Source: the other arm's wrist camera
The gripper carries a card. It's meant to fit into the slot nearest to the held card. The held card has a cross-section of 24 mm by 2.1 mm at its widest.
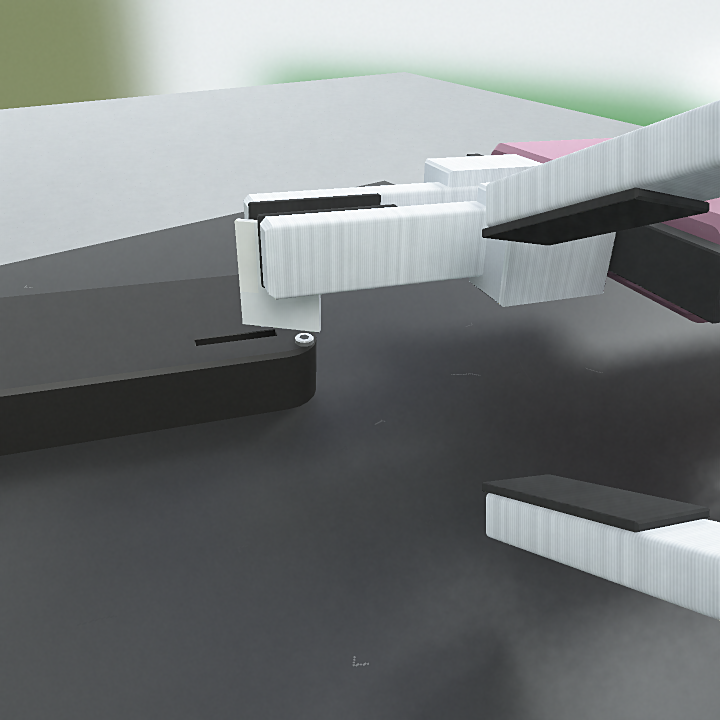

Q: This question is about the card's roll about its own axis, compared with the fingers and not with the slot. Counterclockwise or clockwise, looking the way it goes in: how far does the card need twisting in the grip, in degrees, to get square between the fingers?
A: counterclockwise, 31 degrees
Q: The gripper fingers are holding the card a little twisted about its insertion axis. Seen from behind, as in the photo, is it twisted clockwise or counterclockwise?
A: Clockwise
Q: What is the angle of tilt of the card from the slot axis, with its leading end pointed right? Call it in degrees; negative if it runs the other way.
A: 1
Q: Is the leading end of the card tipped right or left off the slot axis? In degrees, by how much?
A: 1° right
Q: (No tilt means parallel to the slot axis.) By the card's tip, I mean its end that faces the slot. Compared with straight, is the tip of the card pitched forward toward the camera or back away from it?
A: The tip is pitched forward toward the camera.
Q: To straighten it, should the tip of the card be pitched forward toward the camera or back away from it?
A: The tip should be pitched back away from the camera.
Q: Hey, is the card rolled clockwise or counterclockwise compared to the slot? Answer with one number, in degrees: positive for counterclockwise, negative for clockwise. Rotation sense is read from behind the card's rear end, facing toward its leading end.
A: -31
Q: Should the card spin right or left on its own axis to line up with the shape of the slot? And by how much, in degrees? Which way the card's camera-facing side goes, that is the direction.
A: 31° right
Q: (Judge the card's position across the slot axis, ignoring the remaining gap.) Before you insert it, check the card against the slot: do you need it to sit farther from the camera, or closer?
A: Farther
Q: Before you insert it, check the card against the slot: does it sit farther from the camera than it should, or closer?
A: Closer
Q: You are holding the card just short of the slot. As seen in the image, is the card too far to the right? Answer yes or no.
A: Yes
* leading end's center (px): (281,327)
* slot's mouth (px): (236,337)
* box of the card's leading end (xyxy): [242, 321, 321, 332]
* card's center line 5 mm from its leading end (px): (281,311)
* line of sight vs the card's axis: 65°
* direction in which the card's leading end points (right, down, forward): [-0.01, 0.88, 0.47]
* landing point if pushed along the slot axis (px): (282,356)
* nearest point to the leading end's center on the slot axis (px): (234,308)
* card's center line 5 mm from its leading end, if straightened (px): (281,312)
